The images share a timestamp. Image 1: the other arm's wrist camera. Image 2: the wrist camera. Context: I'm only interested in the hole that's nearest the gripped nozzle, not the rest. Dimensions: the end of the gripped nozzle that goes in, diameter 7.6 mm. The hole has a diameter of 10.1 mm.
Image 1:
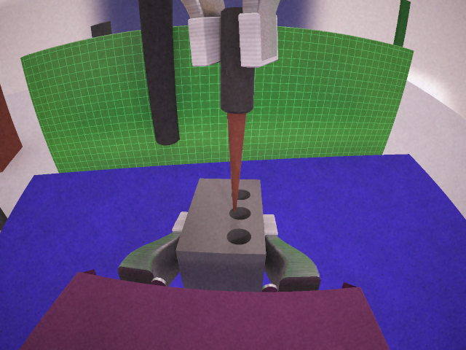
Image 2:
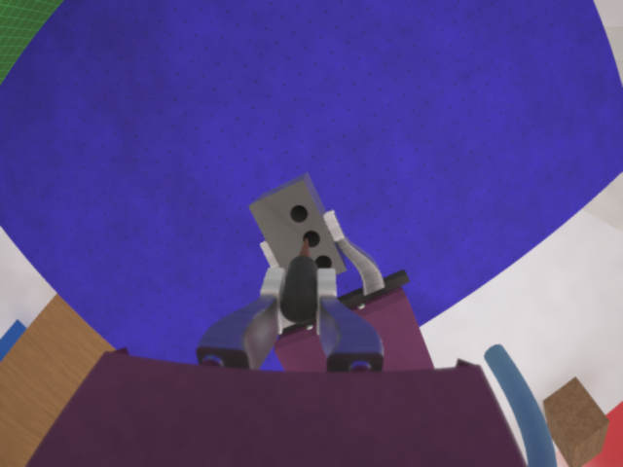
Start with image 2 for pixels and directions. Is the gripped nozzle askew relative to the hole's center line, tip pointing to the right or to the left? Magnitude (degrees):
Left, 1 degree
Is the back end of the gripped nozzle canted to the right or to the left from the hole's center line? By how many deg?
Right, 1 degree
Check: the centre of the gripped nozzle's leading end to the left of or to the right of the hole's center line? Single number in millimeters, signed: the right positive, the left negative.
-2.8
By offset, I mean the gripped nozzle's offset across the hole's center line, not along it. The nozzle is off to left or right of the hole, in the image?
Left
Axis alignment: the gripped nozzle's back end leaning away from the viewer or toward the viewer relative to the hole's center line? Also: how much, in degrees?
0 degrees
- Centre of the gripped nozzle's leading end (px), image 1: (234, 209)
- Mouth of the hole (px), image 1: (240, 213)
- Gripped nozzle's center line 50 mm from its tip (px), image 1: (236, 101)
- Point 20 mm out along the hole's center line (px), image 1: (240, 174)
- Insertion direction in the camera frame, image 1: [0.00, 0.89, 0.46]
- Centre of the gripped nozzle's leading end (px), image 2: (306, 239)
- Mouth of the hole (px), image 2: (311, 239)
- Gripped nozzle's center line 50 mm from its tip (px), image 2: (302, 271)
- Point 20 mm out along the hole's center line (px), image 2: (309, 249)
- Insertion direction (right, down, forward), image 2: [0.04, -0.26, 0.97]
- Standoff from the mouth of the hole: 0.9 mm
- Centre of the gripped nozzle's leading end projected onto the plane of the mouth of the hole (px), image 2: (306, 239)
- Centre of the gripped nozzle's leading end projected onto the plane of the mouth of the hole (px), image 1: (234, 211)
